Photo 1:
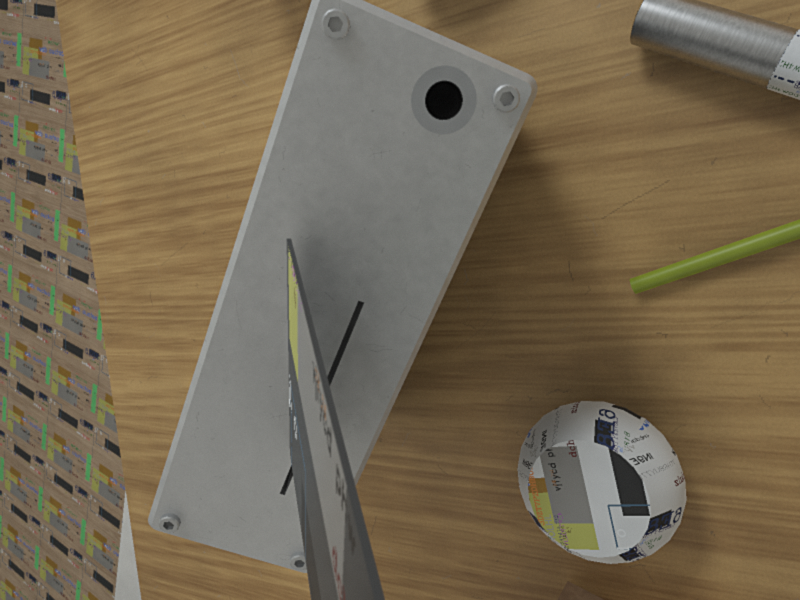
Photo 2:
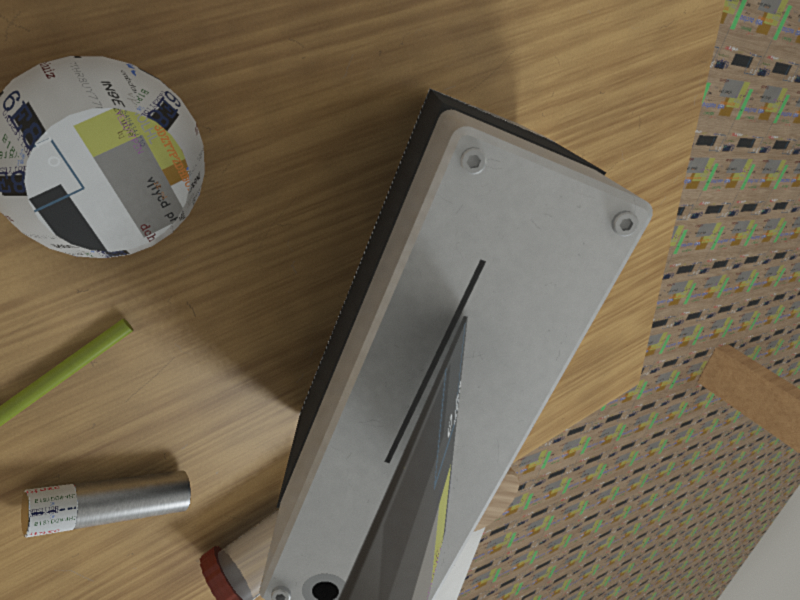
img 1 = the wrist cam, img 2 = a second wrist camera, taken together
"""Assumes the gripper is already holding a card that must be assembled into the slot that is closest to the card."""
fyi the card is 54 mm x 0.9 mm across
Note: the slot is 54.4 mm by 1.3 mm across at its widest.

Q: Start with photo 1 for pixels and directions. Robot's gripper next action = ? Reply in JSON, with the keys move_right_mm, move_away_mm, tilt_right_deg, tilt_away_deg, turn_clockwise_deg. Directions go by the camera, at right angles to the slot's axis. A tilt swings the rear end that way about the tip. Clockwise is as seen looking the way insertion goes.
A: {"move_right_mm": 8.8, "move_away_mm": 12.1, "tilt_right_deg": -15, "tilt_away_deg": -3, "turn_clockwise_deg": 19}
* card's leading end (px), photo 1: (290, 355)
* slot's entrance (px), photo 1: (319, 404)
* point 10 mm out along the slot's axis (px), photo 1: (314, 429)
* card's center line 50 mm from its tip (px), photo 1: (324, 541)
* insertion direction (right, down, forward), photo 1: [-0.01, -0.38, 0.93]
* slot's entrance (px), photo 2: (431, 368)
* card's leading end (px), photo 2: (454, 429)
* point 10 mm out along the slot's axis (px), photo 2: (434, 391)
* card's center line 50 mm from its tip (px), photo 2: (406, 581)
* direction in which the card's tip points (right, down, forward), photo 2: [0.22, -0.26, 0.94]
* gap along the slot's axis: 2.8 mm
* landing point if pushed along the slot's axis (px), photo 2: (452, 422)
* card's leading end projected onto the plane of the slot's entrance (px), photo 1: (292, 349)
